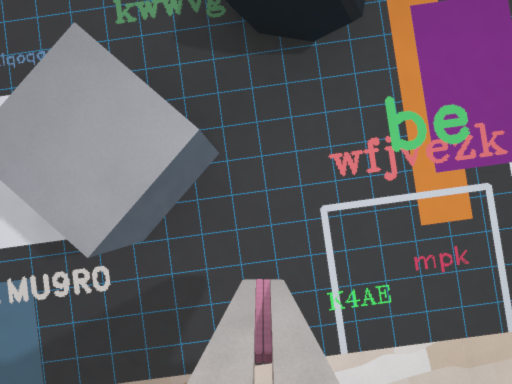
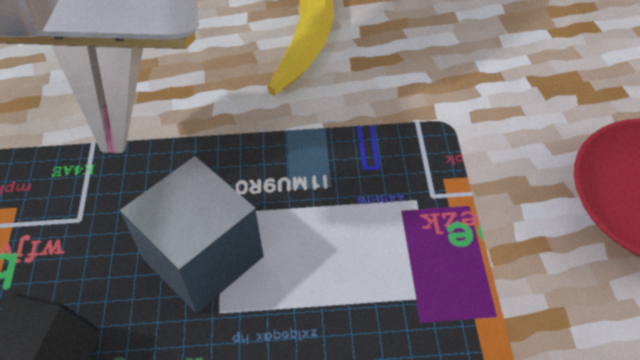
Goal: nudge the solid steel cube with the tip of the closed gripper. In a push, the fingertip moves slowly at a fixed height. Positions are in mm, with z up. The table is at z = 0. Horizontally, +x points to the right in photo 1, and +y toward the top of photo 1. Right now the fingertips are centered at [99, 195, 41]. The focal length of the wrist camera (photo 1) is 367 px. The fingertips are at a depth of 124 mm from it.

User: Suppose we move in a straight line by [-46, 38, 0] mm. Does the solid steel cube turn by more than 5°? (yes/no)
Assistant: no

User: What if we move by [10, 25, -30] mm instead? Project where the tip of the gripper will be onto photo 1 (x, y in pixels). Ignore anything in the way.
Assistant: [286, 209]

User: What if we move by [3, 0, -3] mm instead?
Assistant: [271, 281]

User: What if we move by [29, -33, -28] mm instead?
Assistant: [332, 348]

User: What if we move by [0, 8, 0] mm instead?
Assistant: [263, 259]

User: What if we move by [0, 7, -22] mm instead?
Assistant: [263, 254]
